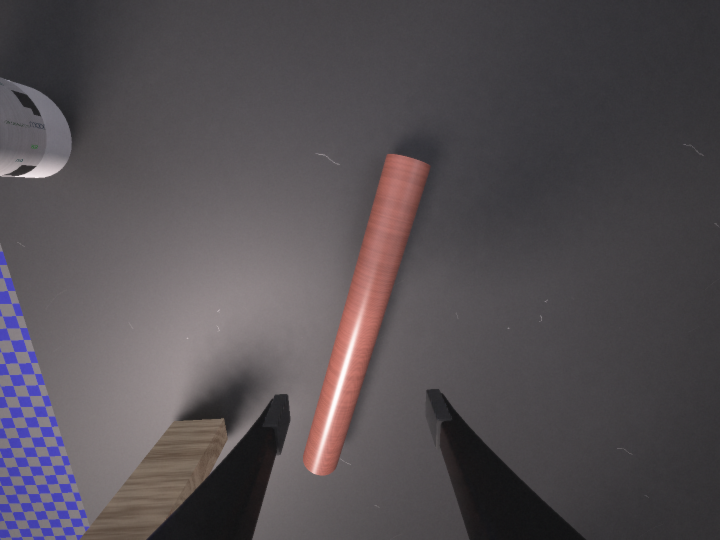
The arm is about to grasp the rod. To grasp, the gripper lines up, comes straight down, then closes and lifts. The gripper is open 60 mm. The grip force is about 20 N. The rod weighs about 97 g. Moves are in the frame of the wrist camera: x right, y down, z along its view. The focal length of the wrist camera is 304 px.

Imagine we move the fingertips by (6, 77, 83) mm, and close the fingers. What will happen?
A finger hits the rod on the way in.

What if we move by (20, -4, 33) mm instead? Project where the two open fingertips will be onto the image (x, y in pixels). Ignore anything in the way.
(340, 372) and (449, 368)

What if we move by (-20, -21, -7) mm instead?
(237, 363) and (381, 359)

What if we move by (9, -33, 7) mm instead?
(311, 329) and (441, 325)

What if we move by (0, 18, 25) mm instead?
(300, 419) and (415, 415)

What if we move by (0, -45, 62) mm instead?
(311, 293) and (404, 291)

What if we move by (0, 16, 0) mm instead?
(289, 442) and (425, 437)

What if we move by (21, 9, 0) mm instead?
(337, 428) and (473, 423)
